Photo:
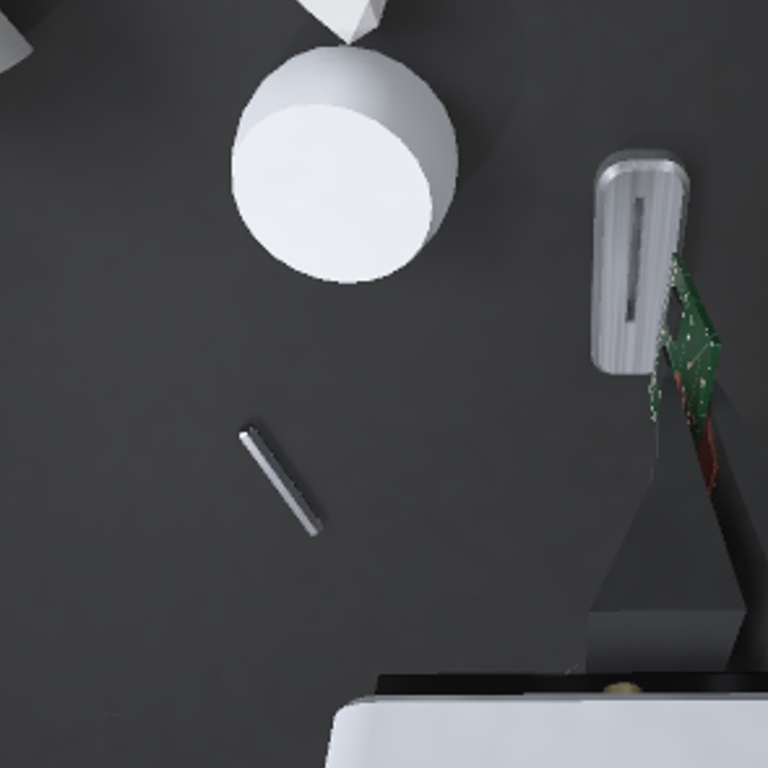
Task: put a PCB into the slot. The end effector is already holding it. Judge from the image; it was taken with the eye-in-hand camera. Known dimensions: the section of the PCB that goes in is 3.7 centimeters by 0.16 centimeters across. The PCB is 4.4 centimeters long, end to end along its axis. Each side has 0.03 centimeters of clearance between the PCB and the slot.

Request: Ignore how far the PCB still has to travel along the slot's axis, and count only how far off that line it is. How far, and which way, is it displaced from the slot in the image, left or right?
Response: 3.7 mm right
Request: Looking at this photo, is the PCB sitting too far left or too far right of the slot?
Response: It's sitting too far right.
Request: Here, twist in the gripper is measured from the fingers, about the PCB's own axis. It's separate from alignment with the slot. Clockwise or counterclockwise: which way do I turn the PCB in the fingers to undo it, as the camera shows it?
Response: counterclockwise
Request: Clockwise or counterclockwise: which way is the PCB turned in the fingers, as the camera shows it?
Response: clockwise
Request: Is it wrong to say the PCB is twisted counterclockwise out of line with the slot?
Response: Yes
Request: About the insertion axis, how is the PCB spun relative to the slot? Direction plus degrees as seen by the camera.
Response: CW 5°
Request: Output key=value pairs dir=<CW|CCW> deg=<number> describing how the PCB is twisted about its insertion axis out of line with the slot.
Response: dir=CW deg=5
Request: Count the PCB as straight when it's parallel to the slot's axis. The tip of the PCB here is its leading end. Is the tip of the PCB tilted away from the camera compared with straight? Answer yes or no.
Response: yes
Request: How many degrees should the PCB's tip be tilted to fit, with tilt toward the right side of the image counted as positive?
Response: 3°
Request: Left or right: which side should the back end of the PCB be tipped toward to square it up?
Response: Left
